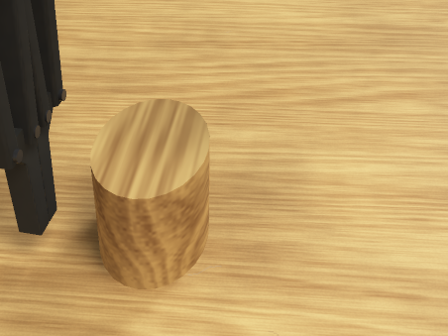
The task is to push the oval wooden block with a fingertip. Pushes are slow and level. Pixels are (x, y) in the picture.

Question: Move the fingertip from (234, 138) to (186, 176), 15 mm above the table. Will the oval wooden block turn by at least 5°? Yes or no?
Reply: No
